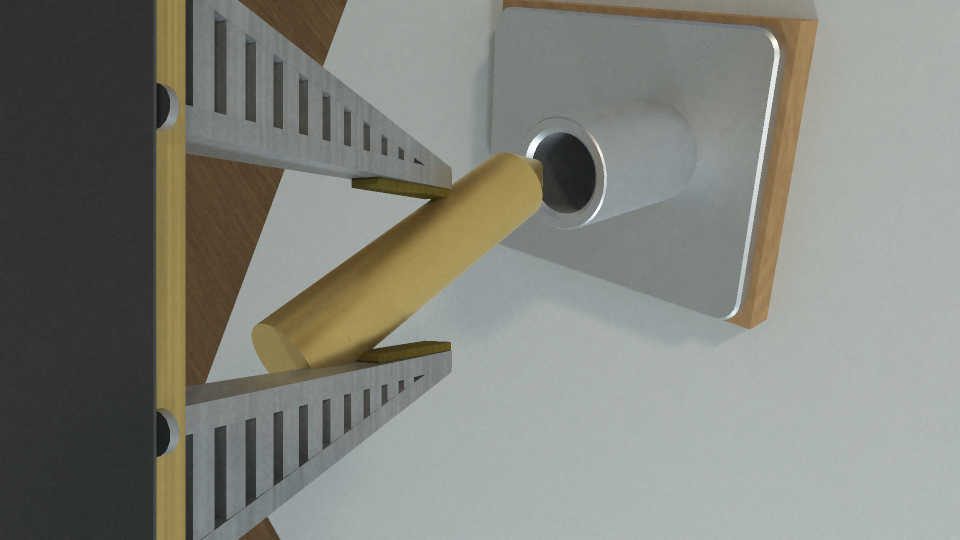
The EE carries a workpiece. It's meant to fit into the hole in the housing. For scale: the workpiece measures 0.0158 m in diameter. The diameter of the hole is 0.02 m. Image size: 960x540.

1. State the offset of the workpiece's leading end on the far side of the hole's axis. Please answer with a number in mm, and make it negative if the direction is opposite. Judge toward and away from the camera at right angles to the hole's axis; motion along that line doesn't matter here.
-4.4
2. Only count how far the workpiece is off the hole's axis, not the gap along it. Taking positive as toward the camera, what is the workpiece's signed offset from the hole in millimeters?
+4.4 mm
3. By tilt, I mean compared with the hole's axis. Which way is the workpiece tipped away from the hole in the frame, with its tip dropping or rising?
rising
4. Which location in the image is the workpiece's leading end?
(536, 166)
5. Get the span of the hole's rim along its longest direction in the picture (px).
83 px
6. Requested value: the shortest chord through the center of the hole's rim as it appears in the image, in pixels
63 px
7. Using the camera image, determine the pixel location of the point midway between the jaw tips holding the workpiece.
(438, 269)
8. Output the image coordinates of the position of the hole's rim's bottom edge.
(568, 214)
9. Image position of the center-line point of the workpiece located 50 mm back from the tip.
(389, 280)
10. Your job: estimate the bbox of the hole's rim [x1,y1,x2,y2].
[528, 132, 592, 214]
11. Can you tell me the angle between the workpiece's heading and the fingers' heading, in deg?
35 degrees
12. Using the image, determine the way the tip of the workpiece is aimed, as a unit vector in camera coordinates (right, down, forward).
[0.60, -0.51, 0.61]
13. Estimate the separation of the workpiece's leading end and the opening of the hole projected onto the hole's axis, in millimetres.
12.3 mm
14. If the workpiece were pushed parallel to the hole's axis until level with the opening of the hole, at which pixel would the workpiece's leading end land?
(570, 158)
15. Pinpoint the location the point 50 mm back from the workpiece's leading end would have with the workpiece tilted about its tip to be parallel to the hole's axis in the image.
(360, 206)
